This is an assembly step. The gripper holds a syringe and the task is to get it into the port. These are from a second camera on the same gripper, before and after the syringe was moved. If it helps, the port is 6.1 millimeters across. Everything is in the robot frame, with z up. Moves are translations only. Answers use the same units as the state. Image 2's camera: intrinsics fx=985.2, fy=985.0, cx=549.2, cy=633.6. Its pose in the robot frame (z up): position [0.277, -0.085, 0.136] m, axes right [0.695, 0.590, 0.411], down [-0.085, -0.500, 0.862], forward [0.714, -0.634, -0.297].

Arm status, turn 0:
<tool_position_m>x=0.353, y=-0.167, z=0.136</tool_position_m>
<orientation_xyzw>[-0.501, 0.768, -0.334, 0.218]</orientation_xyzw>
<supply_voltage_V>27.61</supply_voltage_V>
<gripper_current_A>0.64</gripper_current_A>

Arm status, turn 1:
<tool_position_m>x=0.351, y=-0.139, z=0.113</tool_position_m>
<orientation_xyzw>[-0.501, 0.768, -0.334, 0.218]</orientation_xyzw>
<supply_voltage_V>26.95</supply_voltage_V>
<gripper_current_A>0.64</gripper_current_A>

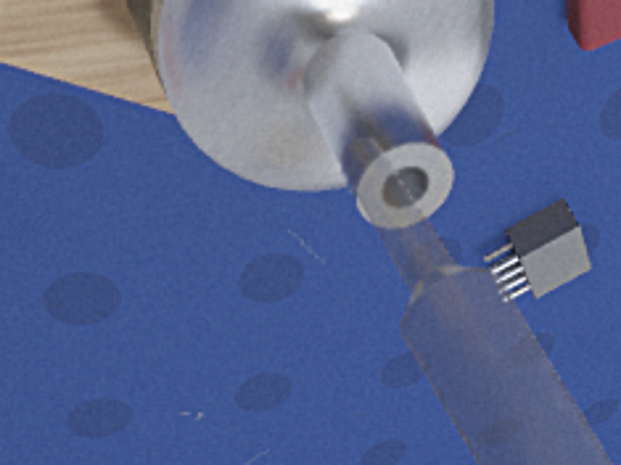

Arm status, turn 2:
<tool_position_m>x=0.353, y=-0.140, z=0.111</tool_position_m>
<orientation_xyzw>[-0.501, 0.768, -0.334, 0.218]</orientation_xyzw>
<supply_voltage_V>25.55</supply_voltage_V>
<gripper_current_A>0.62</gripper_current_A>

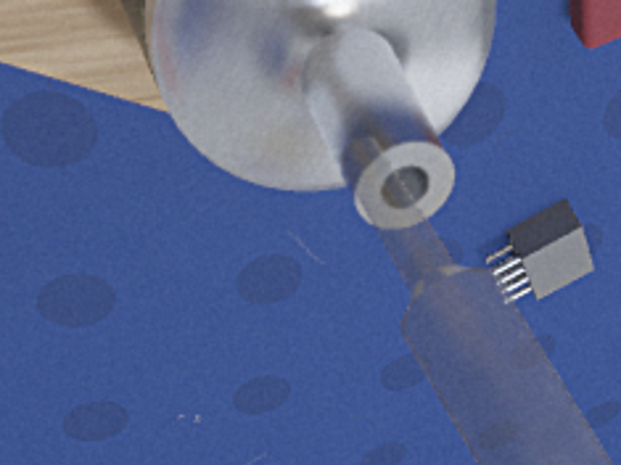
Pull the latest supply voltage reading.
25.55 V
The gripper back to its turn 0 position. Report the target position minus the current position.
x=0.000, y=-0.027, z=0.025
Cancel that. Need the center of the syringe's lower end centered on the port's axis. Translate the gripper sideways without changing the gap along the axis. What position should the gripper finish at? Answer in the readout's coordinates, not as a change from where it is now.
x=0.361, y=-0.143, z=0.111
